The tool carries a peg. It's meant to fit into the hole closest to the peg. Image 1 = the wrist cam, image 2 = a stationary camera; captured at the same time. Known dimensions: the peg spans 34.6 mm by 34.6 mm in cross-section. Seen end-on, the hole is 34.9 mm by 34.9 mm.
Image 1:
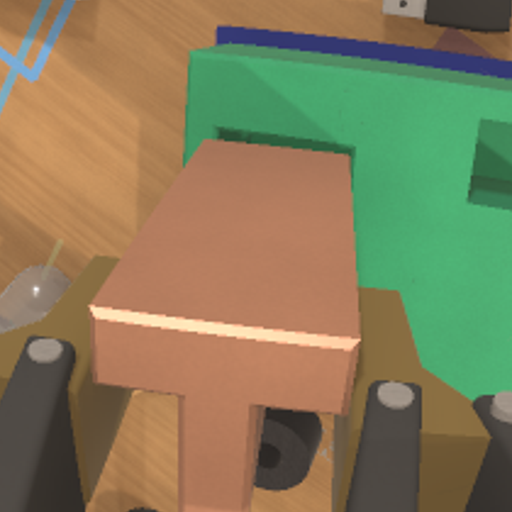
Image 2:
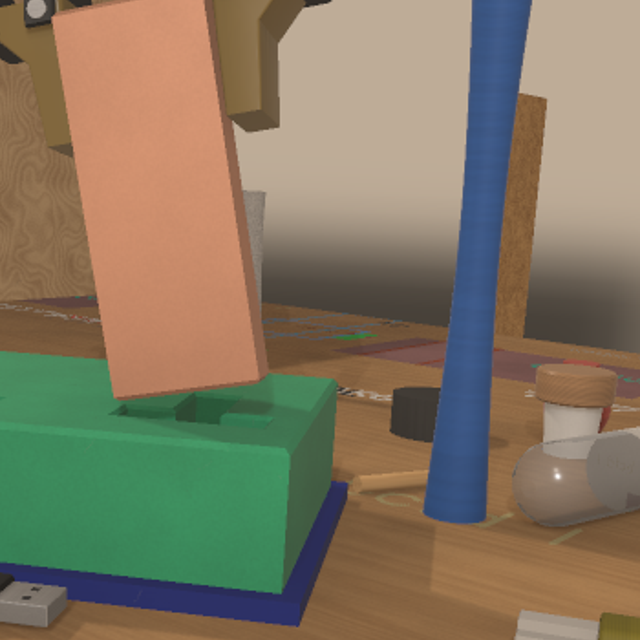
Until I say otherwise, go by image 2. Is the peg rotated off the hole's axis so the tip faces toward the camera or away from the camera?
toward
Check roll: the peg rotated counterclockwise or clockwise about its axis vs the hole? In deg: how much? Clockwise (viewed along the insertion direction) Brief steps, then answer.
Across its tip, its midline runs from (140, 391) to (269, 375)
Matched to the hole, that would run from (140, 391) to (269, 374)
So it's rolled about 1° clockwise
Answer: clockwise, 1°
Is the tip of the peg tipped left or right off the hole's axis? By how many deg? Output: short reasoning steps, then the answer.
Tip at (204, 383)
50 mm back along its center line: (172, 175)
If it were straight, that would be at (213, 172)
The difference has a component of 41.7 px left
At about 4.26 px/mm, that's 41.7 / 4.26 = 9.8 mm
Its tail end leans asin(9.8 / 50) = 11° that way, so its tip points right
Answer: right, 11°
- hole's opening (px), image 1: (277, 206)
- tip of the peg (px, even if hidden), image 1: (270, 213)
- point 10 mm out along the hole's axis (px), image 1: (265, 218)
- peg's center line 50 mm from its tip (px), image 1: (246, 308)
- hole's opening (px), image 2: (203, 407)
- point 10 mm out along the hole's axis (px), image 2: (204, 366)
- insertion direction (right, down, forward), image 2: [-0.05, 0.98, 0.20]
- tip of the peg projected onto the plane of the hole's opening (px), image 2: (203, 407)
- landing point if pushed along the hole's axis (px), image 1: (277, 206)
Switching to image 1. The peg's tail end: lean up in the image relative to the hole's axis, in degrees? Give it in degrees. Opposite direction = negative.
-3
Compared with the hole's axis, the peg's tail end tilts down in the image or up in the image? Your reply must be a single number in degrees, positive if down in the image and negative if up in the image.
3
